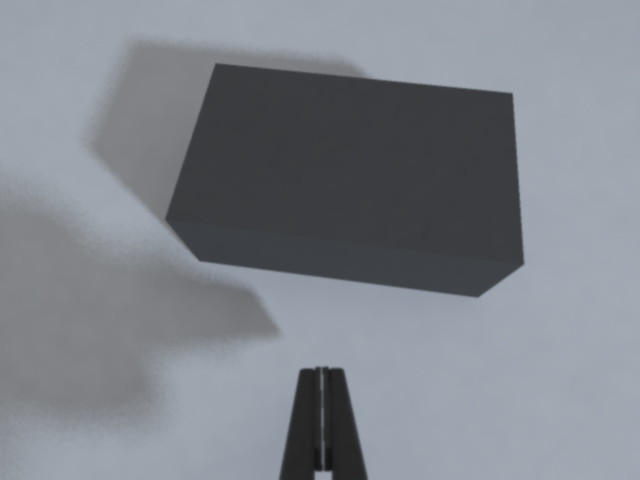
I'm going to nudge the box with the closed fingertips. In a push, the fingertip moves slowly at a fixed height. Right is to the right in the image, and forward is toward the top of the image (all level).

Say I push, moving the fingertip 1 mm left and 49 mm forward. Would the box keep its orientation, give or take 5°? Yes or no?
No
